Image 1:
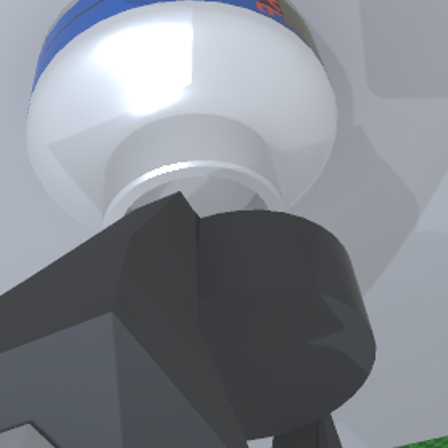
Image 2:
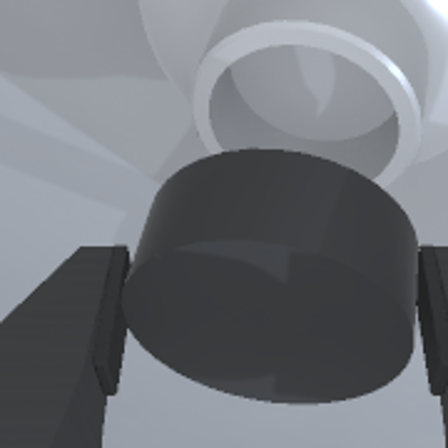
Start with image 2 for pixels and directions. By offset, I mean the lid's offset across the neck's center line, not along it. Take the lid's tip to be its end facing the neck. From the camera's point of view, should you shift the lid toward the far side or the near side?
The near side

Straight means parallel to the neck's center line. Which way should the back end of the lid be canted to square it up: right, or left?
It should be canted left.

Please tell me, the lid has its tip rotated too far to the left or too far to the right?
Too far to the left.

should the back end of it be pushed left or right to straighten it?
left

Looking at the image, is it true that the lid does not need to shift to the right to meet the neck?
Yes
